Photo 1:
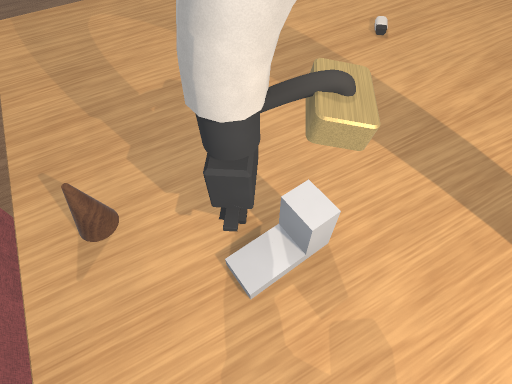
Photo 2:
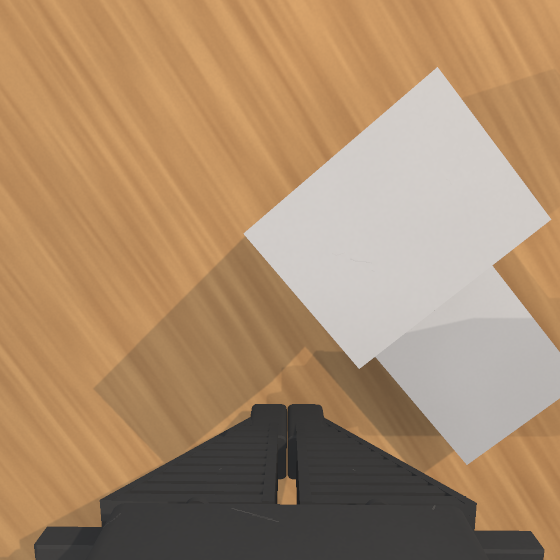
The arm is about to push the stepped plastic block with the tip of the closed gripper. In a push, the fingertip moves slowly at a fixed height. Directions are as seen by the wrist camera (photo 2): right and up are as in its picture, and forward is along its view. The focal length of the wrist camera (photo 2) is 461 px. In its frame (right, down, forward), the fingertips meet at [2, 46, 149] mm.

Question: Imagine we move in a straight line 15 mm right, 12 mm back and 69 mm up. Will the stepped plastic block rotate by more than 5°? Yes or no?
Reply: Yes

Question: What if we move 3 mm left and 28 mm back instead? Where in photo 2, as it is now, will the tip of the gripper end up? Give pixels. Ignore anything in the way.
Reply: [276, 455]

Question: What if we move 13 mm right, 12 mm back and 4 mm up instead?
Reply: [330, 421]
